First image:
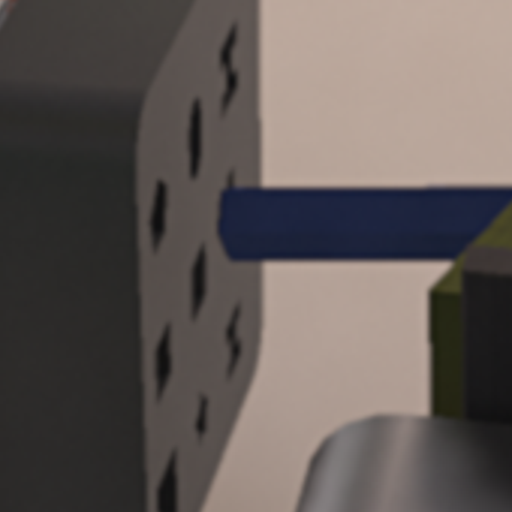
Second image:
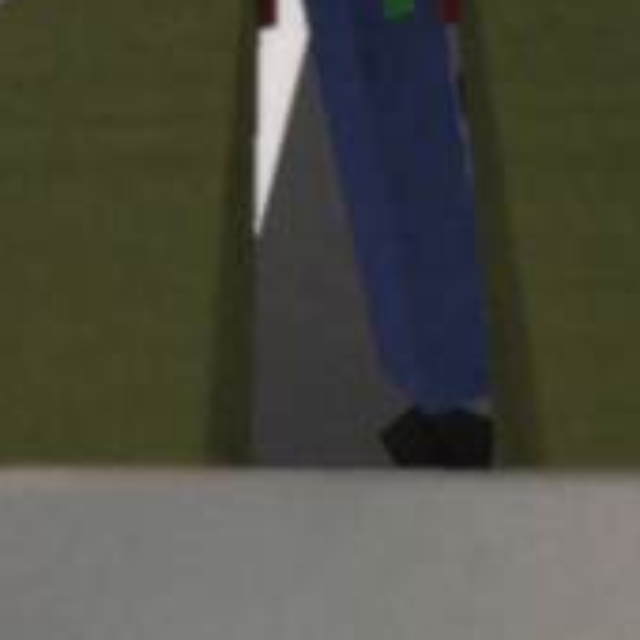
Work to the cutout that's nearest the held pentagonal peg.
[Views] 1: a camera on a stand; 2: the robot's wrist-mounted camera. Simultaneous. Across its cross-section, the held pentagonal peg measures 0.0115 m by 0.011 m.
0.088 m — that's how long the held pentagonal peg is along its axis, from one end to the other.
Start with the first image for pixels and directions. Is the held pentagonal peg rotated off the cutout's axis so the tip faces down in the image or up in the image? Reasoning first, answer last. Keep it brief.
Tip at (225, 220)
30 mm back along its center line: (423, 219)
If it were straight, that would be at (425, 238)
The difference has a component of 18.4 px up in the image
At about 6.85 px/mm, that's 18.4 / 6.85 = 2.7 mm
Its rear end leans asin(2.7 / 30) = 5° that way, so its tip points down in the image
So: down

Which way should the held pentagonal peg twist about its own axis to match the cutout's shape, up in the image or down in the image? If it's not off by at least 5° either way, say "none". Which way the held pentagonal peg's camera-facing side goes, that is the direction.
up

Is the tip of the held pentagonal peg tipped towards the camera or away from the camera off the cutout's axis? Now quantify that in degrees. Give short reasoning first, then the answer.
If it were straight, the held pentagonal peg would be seen about 79° from end-on
It's seen about 74° from end-on
Its rear end leans 79 - 74 = 5° towards the camera, so its tip points away from the camera
So: 5° away

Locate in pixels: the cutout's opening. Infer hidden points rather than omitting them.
(158, 214)

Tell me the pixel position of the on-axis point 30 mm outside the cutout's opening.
(357, 232)

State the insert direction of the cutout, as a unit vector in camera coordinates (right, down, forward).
[-0.97, -0.09, 0.20]

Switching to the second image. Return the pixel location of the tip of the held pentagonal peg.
(445, 369)

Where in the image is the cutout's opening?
(440, 443)

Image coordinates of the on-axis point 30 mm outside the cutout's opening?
(440, 221)

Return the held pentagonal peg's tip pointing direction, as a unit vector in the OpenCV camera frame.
[0.22, 0.79, 0.57]

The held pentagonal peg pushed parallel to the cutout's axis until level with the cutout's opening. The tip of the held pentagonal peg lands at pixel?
(445, 437)

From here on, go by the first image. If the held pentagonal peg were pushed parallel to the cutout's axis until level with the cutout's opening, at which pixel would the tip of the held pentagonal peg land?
(160, 214)

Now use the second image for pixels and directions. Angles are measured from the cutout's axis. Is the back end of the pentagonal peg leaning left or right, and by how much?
Left, 7°

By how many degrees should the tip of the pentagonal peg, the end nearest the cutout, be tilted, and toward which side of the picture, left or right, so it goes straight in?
7° to the left
